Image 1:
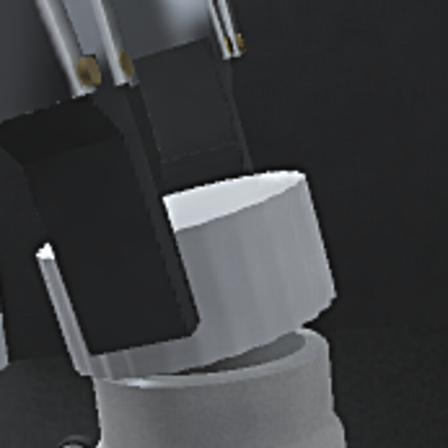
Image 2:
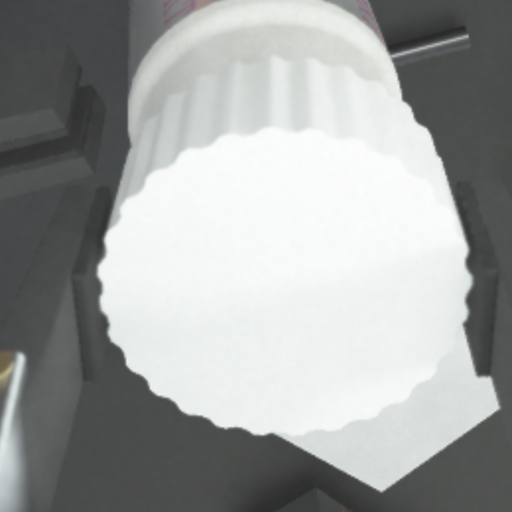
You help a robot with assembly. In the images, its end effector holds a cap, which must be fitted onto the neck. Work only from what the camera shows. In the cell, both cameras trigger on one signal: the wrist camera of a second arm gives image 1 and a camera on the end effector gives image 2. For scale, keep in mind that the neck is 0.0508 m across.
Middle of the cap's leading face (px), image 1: (203, 324)
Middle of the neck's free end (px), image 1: (209, 349)
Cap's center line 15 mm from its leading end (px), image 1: (183, 257)
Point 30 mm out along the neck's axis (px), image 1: (193, 209)
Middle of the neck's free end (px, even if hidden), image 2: (278, 187)
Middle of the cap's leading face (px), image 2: (283, 204)
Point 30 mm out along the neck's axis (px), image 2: (301, 310)
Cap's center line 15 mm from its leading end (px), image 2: (284, 254)
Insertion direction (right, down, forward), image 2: [-0.11, -0.52, 0.85]
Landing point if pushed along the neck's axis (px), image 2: (279, 184)
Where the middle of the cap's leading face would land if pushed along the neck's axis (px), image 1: (206, 349)

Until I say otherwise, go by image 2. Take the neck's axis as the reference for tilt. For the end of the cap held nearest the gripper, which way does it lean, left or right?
left

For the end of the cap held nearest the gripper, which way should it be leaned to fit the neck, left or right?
right

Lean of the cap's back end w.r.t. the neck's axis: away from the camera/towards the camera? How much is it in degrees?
9 degrees towards

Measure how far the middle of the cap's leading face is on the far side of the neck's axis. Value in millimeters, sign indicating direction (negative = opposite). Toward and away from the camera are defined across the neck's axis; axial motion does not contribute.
-0.6
